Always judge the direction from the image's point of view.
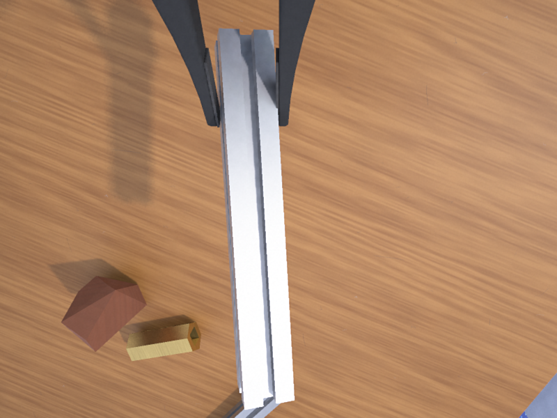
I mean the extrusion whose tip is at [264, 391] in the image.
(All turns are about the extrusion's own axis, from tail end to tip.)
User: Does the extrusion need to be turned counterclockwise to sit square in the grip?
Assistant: No
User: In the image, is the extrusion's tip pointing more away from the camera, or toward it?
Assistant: Away
